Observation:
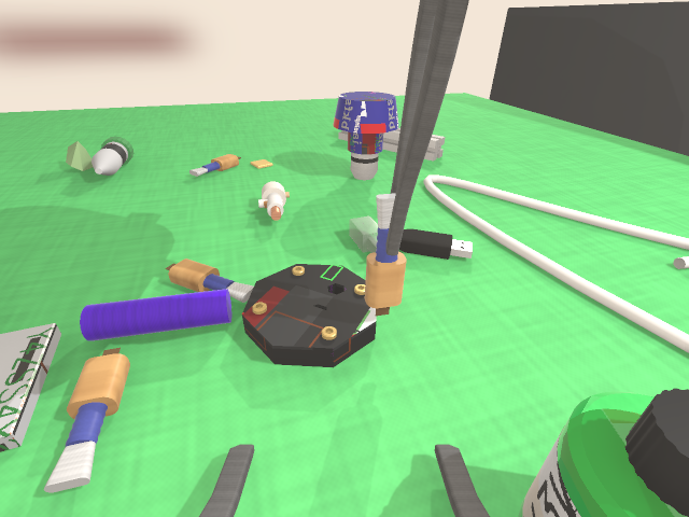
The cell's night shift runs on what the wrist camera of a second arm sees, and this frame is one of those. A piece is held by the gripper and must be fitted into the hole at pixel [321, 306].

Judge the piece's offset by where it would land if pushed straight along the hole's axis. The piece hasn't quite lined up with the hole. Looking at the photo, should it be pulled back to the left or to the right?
It should be pulled back to the left.
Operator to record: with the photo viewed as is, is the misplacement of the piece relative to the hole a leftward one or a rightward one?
Rightward
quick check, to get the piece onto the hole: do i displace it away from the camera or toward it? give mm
away from the camera, 6.8 mm
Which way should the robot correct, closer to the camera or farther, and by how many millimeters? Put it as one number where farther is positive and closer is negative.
+6.8 mm
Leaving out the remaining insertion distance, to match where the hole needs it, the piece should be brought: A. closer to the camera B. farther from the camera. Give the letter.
B
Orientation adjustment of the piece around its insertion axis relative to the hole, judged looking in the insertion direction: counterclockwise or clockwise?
clockwise
